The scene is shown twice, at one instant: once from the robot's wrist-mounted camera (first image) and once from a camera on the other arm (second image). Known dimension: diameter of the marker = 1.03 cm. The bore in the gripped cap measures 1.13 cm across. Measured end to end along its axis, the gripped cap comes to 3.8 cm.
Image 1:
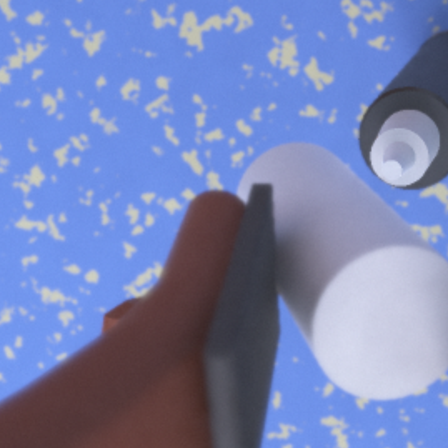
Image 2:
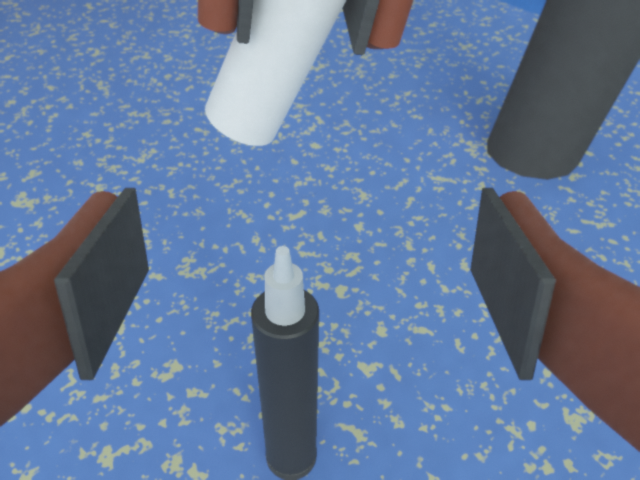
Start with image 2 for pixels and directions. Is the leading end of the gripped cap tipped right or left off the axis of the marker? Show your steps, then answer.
Leading end at (240, 122)
20 mm back along its center line: (282, 32)
If it were straight, that would be at (230, 22)
The difference has a component of 50.6 px right
At about 5.76 px/mm, that's 50.6 / 5.76 = 8.8 mm
Its tail end leans asin(8.8 / 20) = 26° that way, so its leading end points left
Answer: Left

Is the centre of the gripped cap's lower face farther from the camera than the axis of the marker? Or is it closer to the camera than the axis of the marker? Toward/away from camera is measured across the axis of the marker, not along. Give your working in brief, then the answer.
Image 2: leading end at (240, 122), marker at (282, 250)
Image 1: leading end at (295, 201), marker at (391, 170)
Let g be the gap along the axis, d the offset away from image 2's camera, and s the offset to the right in image 2
s ≈ -7.1 mm
In image 2 it looks 25.6 mm out along the axis: 0.71 g + 0.7 d + 0.03 s = 25.6
In image 1 it looks 9.0 mm out along the axis: 0.28 g - 0.85 d - 0.46 s = 9.0
Solving: g = 32.5 mm, d = 3.9 mm
Answer: Farther

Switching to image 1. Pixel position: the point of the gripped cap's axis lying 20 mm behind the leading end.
(339, 256)

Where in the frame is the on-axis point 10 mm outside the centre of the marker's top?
(381, 187)

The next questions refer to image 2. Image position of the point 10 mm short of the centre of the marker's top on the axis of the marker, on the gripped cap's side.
(281, 218)

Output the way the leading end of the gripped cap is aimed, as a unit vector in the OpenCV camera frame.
[-0.45, 0.67, 0.59]

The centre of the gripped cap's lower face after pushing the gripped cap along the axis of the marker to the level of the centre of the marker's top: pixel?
(251, 241)

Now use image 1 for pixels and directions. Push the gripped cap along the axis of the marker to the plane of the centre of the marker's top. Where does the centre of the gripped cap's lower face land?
(345, 142)

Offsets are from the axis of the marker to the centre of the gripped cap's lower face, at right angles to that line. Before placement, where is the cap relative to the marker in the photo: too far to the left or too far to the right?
It's too far to the left.

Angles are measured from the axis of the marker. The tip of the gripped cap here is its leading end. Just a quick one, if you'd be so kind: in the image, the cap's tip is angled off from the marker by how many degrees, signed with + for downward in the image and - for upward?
-2°
